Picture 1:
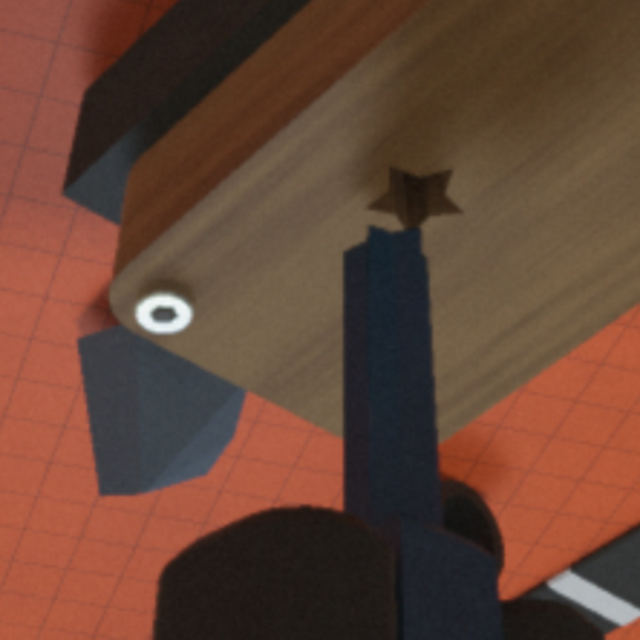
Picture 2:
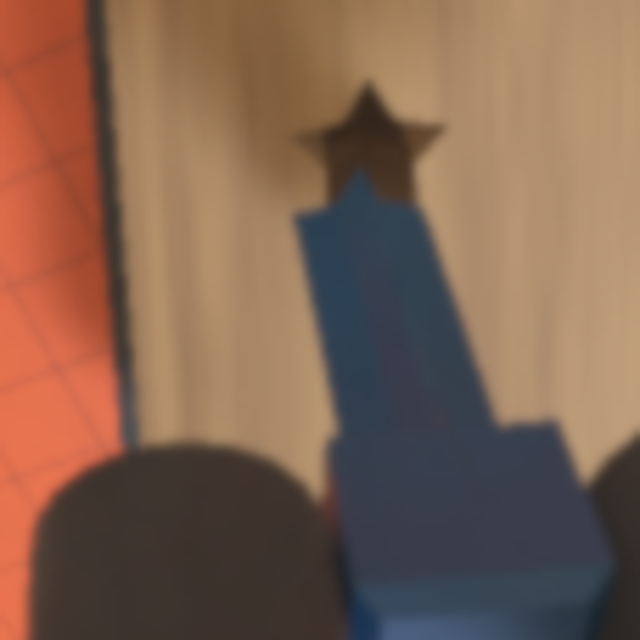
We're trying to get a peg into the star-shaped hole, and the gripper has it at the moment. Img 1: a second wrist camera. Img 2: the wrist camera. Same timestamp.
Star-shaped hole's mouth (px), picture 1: [415, 198]
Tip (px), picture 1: [388, 242]
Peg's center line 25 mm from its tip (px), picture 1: [397, 558]
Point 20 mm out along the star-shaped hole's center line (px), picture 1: [436, 404]
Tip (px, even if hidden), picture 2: [356, 224]
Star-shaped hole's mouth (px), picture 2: [370, 155]
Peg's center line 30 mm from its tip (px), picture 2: [454, 593]
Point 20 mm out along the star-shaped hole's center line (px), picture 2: [397, 312]
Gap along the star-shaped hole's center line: 3.6 mm
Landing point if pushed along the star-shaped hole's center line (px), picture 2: [352, 199]
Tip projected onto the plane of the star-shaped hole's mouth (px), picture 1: [386, 209]

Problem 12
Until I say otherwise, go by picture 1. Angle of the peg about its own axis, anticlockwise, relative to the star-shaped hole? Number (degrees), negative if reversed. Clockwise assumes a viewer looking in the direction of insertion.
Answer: -3

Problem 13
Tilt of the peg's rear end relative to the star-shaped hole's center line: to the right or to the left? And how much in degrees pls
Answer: Left, 2°

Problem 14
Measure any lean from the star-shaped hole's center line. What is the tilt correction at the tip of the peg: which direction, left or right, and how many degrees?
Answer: Left, 2°

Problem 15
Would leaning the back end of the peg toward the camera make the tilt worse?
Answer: No

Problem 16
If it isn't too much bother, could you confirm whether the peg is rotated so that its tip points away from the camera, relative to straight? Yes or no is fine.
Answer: No

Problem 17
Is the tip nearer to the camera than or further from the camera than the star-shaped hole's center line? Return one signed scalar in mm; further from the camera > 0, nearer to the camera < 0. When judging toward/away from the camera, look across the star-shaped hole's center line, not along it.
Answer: 1.1

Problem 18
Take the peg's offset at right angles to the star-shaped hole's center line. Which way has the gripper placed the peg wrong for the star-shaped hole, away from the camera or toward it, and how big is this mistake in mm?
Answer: Away from the camera, 1.1 mm.
